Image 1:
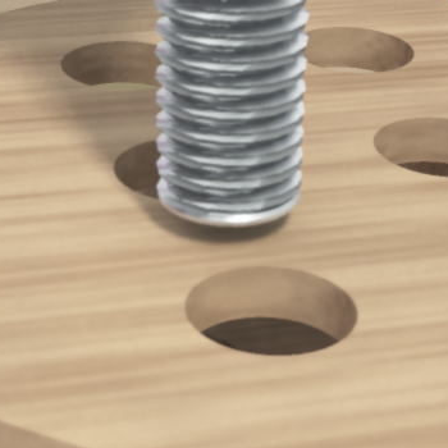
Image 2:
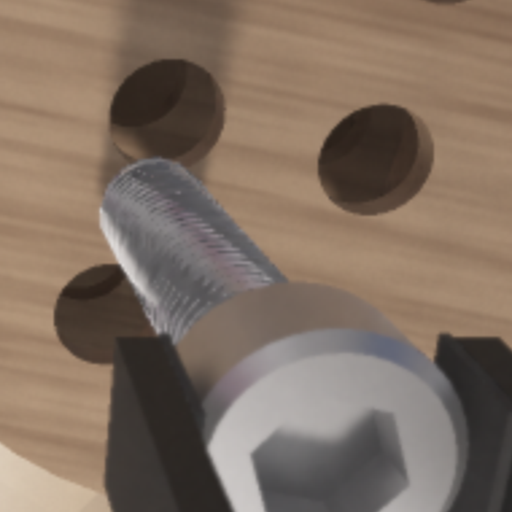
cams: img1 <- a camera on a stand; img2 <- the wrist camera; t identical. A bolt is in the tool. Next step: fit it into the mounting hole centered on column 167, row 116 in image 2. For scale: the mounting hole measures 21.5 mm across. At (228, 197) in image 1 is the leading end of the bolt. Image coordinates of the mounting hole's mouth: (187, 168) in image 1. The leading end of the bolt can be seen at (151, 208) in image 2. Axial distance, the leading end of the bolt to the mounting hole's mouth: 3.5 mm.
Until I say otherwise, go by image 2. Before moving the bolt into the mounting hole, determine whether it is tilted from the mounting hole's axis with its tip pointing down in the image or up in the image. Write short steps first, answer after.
Tip at (151, 208)
50 mm back along its center line: (211, 296)
If it were straight, that would be at (212, 311)
The difference has a component of 14.6 px up in the image
At about 6.21 px/mm, that's 14.6 / 6.21 = 2.4 mm
Its tail end leans asin(2.4 / 50) = 3° that way, so its tip points down in the image
=> down
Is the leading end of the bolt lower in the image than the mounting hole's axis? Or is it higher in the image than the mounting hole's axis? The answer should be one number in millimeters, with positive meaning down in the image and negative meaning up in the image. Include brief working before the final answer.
Tip at (151, 208), mounting hole at (167, 116)
Gap along the axis ≈ 3.5 mm
Pushed straight in, it lands at (148, 202)
Its miss has a component of 86.3 px down in the image
Scale that way ≈ 5.21 px/mm
Offset = 86.3 / 5.21 = 16.6 mm
=> 16.6
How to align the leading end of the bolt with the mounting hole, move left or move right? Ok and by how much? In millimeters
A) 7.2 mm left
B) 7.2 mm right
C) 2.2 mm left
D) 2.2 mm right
D
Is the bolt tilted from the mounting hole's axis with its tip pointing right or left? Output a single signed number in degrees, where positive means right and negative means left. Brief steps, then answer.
Tip at (151, 208)
50 mm back along its center line: (211, 296)
If it were straight, that would be at (212, 311)
The difference has a component of 2.1 px left
At about 6.68 px/mm, that's 2.1 / 6.68 = 0.3 mm
Its tail end leans asin(0.3 / 50) = 0° that way
=> 0
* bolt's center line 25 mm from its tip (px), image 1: (231, 19)
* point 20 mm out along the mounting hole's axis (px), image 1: (191, 38)
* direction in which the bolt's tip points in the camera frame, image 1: [-0.02, 0.88, 0.48]
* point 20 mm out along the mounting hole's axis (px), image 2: (189, 145)
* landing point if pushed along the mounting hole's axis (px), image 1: (227, 220)
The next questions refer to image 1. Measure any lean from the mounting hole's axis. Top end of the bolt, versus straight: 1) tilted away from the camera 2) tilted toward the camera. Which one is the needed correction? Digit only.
2
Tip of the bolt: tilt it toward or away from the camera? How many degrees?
Away, 2°
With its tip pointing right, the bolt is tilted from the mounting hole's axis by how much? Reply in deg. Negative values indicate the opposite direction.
2
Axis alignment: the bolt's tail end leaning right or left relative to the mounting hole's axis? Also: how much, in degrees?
left, 2 deg
